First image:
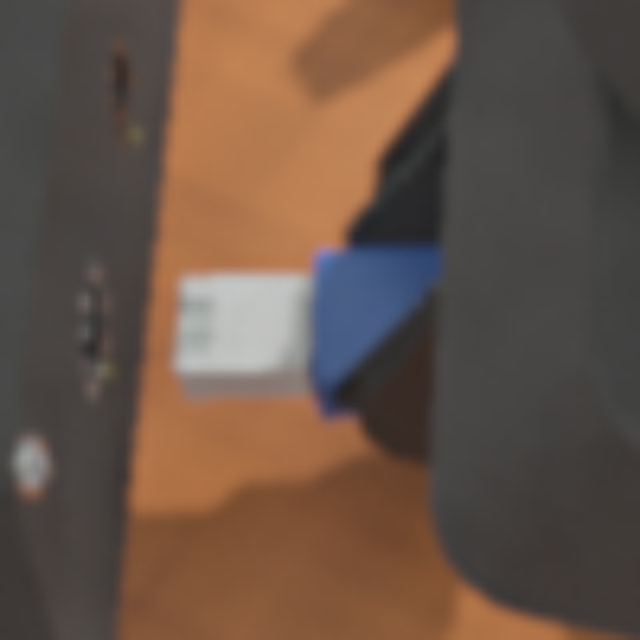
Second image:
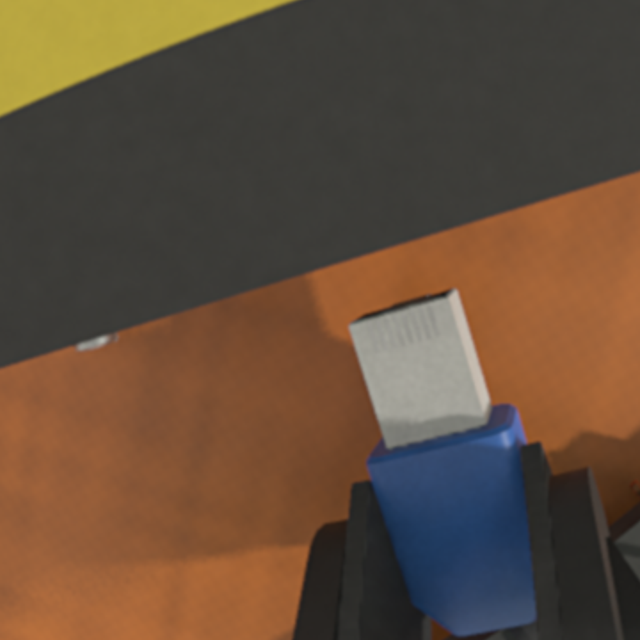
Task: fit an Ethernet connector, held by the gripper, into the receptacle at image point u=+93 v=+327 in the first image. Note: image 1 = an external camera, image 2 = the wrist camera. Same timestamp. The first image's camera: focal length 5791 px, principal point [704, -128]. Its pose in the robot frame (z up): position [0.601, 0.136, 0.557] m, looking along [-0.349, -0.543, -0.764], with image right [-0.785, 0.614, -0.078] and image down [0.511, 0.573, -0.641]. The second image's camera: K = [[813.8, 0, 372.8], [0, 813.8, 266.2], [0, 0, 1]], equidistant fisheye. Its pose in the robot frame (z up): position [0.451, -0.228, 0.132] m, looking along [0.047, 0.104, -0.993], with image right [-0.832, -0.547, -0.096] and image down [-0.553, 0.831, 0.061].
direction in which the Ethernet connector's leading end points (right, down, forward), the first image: [-1.00, 0.03, 0.08]
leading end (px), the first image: [182, 338]
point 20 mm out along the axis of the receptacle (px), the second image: [360, 463]
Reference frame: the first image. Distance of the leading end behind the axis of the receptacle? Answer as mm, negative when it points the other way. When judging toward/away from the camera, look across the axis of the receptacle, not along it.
15.0
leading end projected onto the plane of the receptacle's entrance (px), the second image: [384, 244]
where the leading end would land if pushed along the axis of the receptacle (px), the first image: [118, 339]
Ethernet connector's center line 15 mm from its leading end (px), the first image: [317, 334]
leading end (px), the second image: [403, 305]
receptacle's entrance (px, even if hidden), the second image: [299, 271]
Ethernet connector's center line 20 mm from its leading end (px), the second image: [453, 469]
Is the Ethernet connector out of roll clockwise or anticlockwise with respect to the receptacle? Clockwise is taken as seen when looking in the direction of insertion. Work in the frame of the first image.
anticlockwise
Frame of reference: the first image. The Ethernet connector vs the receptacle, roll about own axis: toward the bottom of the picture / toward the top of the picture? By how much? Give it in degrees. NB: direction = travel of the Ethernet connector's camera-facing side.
8° down
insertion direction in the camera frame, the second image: [-0.30, -0.96, -0.03]
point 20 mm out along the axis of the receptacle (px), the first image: [277, 322]
